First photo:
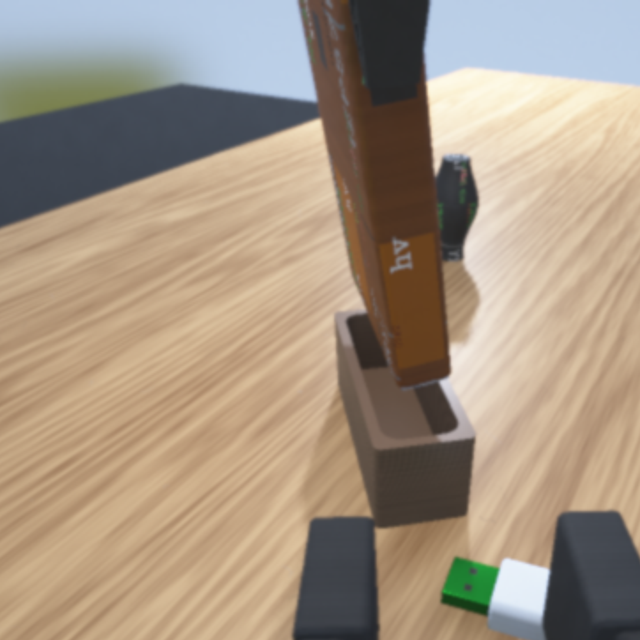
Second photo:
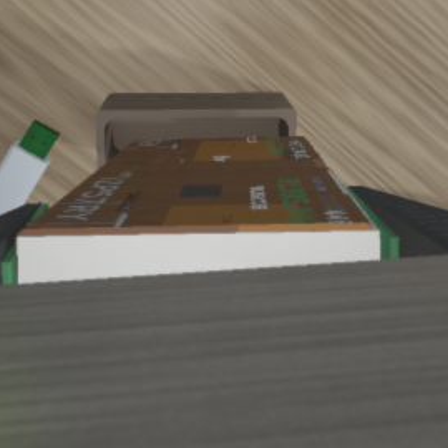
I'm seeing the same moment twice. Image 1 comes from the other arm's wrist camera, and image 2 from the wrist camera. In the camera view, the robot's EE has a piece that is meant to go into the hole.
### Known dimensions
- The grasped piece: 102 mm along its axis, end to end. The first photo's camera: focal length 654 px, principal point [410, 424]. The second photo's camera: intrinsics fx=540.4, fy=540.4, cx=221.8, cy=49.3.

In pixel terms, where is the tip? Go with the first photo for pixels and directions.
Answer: [396, 321]
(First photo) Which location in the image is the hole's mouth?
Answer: [395, 365]
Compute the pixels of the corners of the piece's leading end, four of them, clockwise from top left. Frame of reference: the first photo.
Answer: [353, 274], [392, 265], [450, 379], [402, 392]
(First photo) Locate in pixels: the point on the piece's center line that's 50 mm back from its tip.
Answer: [371, 153]
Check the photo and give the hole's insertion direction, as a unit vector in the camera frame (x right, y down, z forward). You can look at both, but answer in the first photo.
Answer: [-0.02, 0.80, 0.60]
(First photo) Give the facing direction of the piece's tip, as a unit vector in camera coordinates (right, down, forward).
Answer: [0.11, 0.71, 0.69]
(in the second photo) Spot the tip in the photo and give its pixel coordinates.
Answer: [219, 158]
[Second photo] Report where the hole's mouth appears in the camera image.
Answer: [197, 144]
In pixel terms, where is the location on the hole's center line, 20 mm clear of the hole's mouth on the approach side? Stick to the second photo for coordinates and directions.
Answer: [198, 162]
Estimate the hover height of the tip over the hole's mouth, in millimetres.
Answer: 10.6 mm
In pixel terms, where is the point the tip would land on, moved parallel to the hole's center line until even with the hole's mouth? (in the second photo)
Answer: [217, 148]
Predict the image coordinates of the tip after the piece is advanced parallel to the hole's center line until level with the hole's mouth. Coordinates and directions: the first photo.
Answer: [396, 352]
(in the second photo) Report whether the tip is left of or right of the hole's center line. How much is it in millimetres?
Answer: Right, 7.6 mm
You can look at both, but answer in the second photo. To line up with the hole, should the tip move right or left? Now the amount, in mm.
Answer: Left, 7.6 mm
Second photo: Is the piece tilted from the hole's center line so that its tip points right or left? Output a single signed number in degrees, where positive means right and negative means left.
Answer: 5
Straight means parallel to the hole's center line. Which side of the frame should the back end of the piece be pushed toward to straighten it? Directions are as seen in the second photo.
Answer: Right
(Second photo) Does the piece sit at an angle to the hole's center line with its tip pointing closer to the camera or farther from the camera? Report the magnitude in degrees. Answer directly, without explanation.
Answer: Farther, 9 degrees
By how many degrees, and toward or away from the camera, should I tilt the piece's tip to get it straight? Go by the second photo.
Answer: 9 degrees, toward the camera.
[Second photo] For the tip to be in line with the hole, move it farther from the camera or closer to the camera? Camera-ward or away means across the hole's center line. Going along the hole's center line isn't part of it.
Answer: Closer
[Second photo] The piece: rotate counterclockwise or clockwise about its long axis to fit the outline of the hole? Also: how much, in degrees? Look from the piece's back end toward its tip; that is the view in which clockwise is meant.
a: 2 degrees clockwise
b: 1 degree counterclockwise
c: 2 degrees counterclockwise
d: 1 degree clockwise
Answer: a
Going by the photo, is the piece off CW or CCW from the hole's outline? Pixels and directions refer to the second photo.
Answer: It's off 2° CCW.
